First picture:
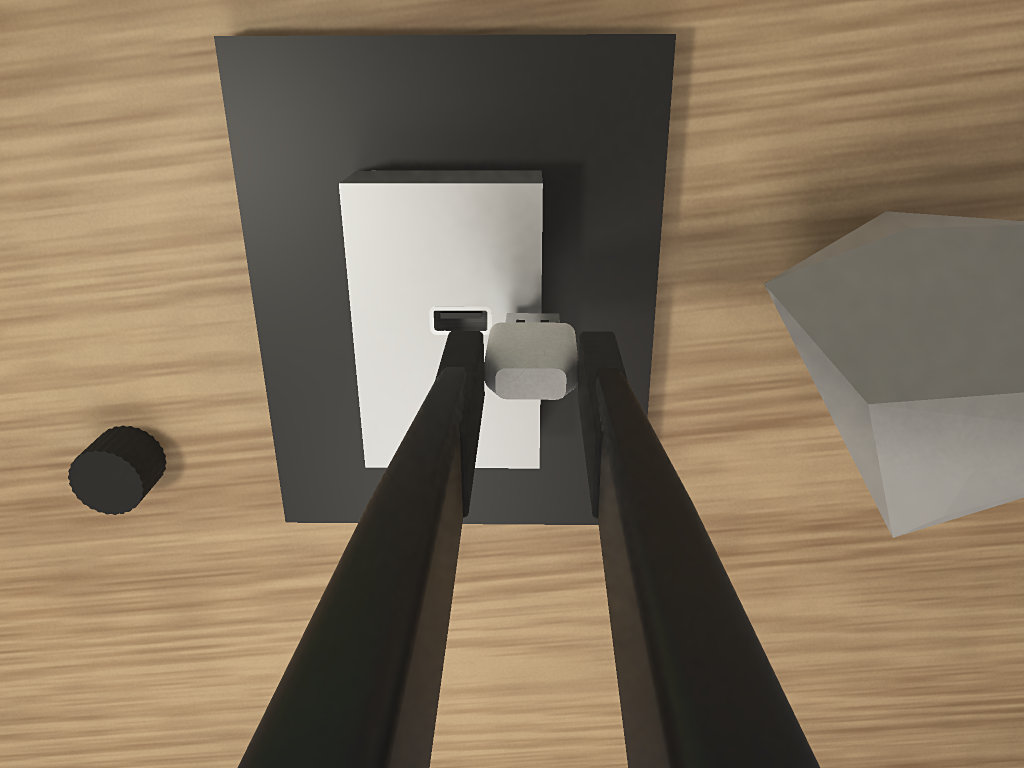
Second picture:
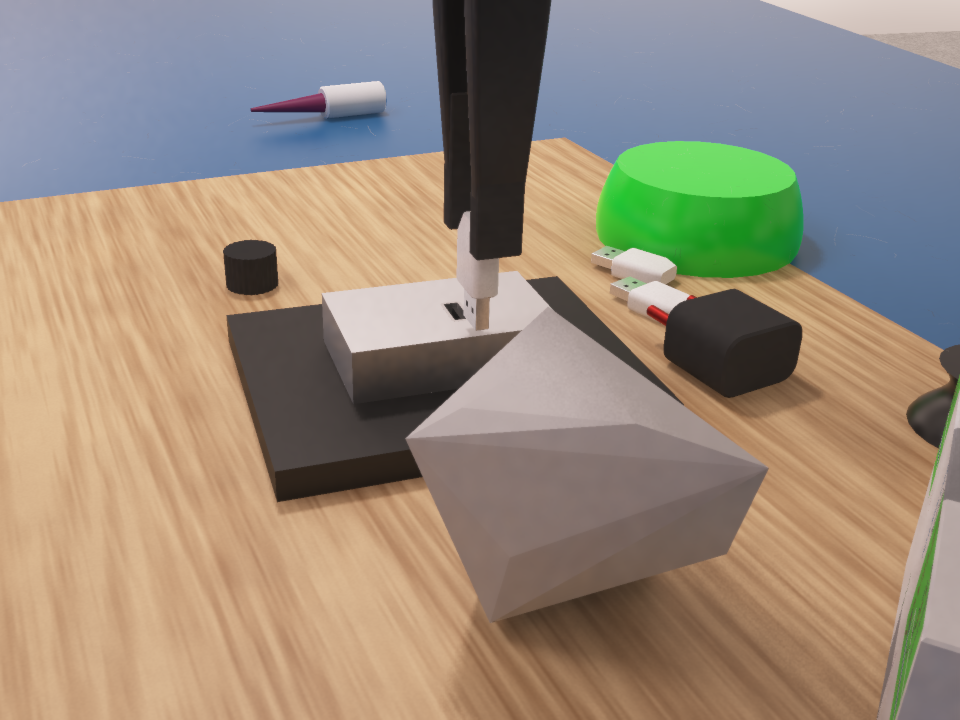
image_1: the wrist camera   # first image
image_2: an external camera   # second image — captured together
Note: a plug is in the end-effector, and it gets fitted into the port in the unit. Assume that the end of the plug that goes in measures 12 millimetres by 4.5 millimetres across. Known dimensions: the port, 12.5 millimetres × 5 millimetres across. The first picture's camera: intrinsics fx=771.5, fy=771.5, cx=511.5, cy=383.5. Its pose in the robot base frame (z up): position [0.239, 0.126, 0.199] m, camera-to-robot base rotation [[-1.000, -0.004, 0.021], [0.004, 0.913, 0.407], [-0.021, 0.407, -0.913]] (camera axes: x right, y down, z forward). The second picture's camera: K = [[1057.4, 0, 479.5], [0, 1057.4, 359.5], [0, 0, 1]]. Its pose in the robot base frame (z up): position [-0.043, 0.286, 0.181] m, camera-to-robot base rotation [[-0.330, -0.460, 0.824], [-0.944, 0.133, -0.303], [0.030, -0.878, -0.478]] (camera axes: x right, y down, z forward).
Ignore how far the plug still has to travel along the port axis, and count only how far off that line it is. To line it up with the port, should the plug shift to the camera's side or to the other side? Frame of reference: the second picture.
the other side
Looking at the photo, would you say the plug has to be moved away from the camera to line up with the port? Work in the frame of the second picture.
Yes
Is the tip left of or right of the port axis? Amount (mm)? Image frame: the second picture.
6 mm right
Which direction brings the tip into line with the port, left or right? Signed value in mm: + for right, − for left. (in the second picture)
-6
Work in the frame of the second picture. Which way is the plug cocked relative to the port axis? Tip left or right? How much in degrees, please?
0 degrees
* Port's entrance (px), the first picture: (460, 320)
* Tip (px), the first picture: (532, 322)
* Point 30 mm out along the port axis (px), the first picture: (448, 371)
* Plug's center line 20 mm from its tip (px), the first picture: (531, 355)
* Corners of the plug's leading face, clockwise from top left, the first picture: (506, 312), (559, 313), (559, 331), (506, 331)
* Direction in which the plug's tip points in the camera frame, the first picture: [0.04, -0.41, 0.91]
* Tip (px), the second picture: (476, 322)
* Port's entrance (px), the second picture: (456, 311)
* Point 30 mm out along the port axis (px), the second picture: (458, 225)
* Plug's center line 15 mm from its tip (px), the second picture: (477, 278)
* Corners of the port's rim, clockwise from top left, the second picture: (443, 304), (457, 302), (469, 318), (454, 320)
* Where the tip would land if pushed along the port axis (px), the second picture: (475, 333)
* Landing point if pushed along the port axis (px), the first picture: (532, 316)
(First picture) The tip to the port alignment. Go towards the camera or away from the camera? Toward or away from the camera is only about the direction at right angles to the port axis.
Away
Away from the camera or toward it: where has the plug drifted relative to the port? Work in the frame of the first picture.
Toward it
